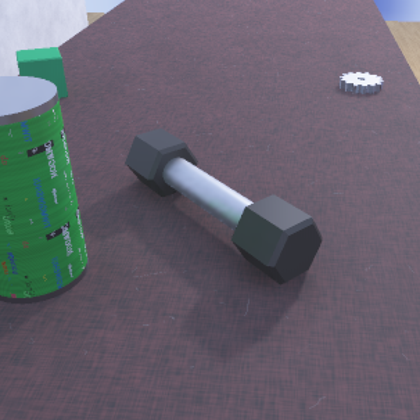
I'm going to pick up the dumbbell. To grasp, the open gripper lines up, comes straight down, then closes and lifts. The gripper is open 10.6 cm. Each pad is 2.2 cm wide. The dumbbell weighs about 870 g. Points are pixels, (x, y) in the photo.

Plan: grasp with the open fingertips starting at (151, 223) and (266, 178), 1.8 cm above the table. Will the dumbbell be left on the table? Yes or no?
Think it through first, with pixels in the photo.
Way in: clear.
The fingers overlap it by 1.5 cm from their tips.
Width at the pads: 2.3 cm
Once gripped, the pads press on it head-on.
Weight: about 870 g
Center of mass: (212, 196), 0.0 cm horizontally from the middle of where it's gripped
The pads can hold that.
Answer: No
